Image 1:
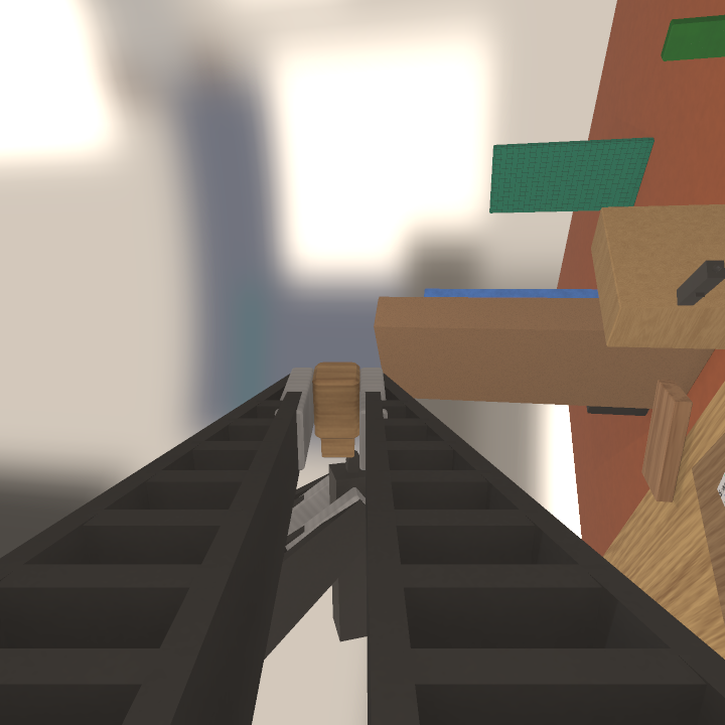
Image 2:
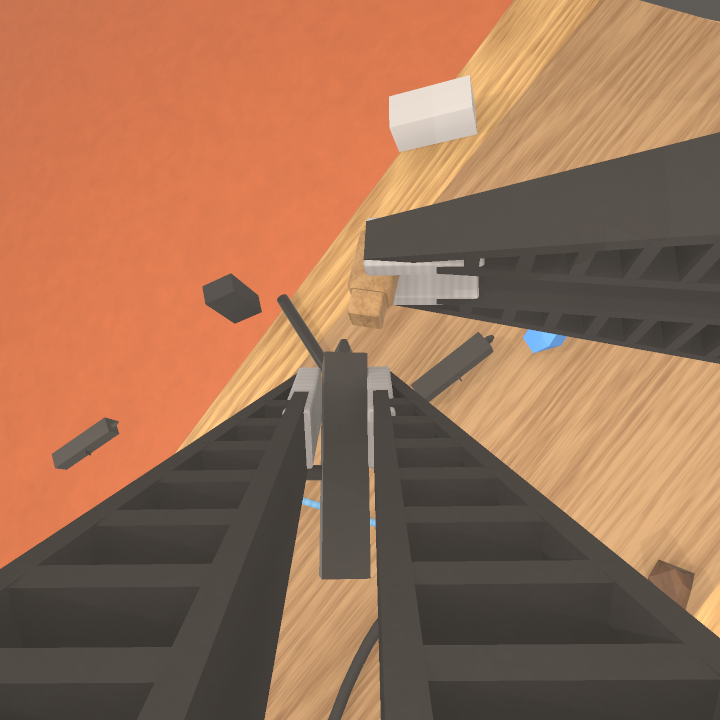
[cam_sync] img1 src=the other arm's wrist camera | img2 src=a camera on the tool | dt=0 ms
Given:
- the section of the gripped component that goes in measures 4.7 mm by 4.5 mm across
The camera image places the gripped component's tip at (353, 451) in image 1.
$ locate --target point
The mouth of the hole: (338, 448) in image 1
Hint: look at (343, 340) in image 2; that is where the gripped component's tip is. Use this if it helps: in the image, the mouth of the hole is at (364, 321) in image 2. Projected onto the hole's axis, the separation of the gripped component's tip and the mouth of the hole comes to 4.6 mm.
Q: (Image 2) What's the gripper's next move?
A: Swing the gripped component's rear end 13 degrees left and 2 degrees away from the camera, pivoting on its tip. Turn it 15 degrees counterclockwise, as seen from its rear end. Move the gripped component 4.2 mm right and 5.0 mm toward the camera. Then guide it straight in.
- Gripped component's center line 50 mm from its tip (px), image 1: (355, 602)
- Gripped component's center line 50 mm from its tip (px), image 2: (343, 539)
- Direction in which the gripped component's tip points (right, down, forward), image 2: [-0.01, -0.95, 0.32]
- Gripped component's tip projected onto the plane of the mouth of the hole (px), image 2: (347, 324)
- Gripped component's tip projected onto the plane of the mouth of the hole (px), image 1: (353, 437)

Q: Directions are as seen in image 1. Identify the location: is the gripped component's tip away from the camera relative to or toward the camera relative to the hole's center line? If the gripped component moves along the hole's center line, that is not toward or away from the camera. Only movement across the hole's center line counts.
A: Away

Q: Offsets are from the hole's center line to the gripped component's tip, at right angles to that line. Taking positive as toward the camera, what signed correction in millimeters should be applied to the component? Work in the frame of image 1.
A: +5.1 mm

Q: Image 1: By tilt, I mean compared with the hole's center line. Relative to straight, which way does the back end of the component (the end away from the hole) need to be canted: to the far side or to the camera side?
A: Far side

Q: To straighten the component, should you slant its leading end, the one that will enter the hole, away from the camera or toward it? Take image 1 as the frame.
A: toward
